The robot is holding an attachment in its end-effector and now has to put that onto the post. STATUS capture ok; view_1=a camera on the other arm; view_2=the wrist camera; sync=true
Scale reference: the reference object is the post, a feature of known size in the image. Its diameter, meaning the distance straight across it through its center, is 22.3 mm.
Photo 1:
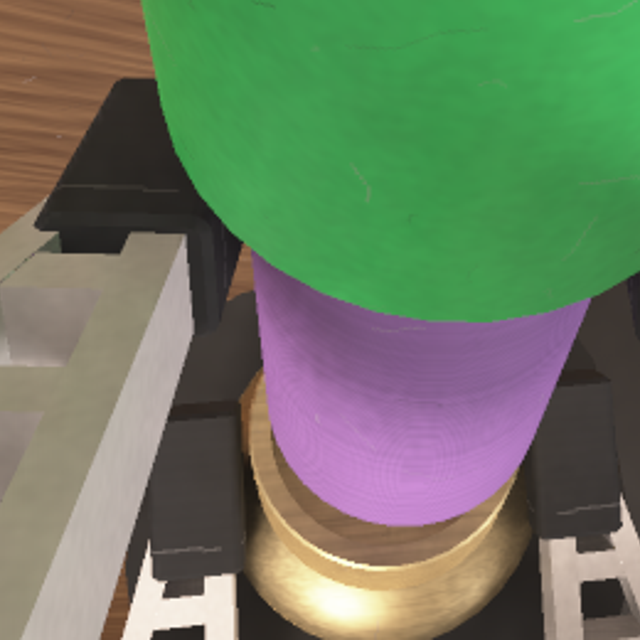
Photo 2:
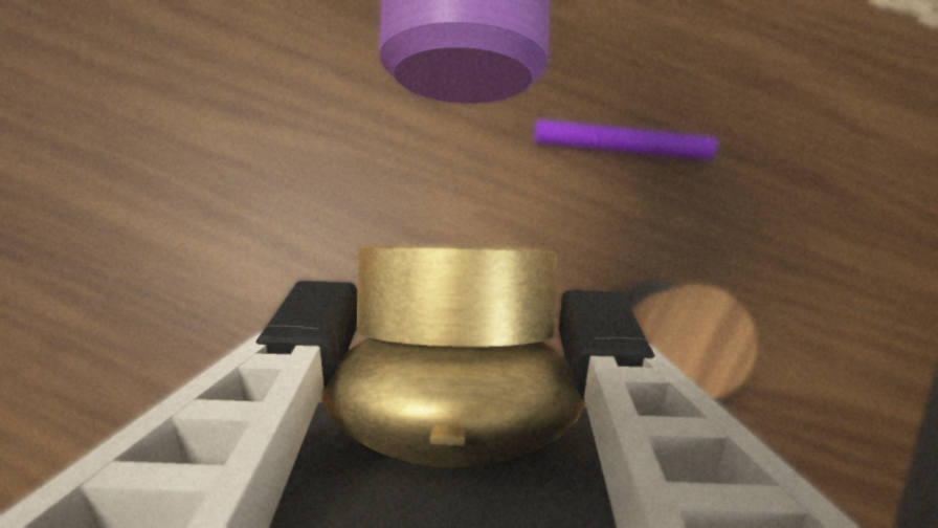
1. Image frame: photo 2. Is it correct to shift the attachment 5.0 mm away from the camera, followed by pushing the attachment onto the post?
No. That move goes the wrong way. Tilt the attachment's tail end 3° toward the camera, pivoting on its leading end. Move the attachment 5.0 mm toward the camera. Then slide it straight on.
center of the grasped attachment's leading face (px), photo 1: (387, 421)
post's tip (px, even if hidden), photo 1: (404, 391)
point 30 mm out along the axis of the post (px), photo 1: (389, 495)
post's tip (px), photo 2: (463, 79)
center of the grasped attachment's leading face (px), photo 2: (457, 249)
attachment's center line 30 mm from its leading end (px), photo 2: (452, 463)
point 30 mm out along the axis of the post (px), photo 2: (454, 304)
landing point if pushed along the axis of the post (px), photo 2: (463, 93)
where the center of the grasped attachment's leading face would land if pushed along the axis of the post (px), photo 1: (398, 333)
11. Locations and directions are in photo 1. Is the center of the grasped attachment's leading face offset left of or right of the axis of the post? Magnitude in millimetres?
left, 1.1 mm
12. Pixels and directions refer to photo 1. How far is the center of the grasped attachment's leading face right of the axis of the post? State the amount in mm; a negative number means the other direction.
-1.1
